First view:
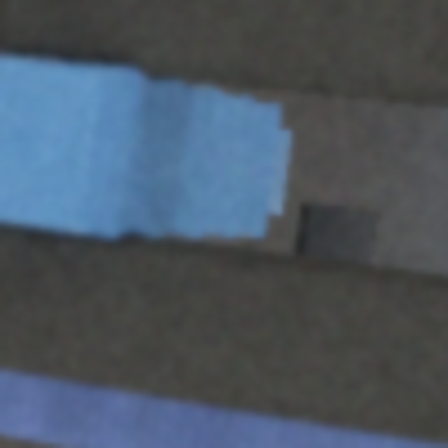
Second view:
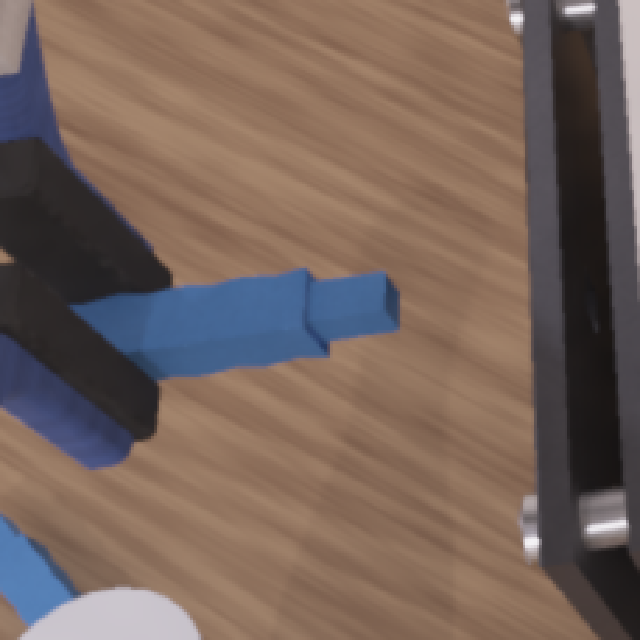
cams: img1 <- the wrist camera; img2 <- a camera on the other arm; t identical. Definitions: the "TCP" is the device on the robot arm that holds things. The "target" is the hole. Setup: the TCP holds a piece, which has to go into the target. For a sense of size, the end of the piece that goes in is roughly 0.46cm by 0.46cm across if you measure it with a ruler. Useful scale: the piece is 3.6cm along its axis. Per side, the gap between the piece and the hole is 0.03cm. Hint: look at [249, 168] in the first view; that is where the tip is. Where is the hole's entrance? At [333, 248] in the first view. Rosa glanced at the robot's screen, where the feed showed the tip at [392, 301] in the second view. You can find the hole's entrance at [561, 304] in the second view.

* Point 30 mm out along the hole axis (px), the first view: [203, 251]
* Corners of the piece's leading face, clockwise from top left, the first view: [216, 123], [292, 131], [282, 214], [206, 204]
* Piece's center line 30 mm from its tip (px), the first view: [68, 146]
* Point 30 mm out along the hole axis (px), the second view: [259, 351]
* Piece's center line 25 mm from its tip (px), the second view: [142, 339]
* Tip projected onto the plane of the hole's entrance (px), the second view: [563, 275]
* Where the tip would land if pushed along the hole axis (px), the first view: [319, 176]
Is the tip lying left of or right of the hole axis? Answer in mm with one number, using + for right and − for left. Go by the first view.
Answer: -0.8
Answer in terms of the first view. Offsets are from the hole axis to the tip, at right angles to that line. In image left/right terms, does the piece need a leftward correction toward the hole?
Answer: No
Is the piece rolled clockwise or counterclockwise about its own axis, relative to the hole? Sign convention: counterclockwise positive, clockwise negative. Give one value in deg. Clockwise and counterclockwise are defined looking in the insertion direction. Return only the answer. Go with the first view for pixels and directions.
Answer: 0
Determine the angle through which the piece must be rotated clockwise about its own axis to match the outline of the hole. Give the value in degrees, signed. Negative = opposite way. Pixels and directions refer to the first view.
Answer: 0
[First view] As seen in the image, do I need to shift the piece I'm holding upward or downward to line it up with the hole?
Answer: downward
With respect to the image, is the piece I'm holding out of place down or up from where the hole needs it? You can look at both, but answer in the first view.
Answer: up
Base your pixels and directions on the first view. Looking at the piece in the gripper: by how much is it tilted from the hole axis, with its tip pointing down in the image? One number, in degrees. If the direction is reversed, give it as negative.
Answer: 0
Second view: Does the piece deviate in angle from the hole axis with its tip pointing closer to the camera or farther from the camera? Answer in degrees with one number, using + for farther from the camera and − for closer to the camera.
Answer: 0
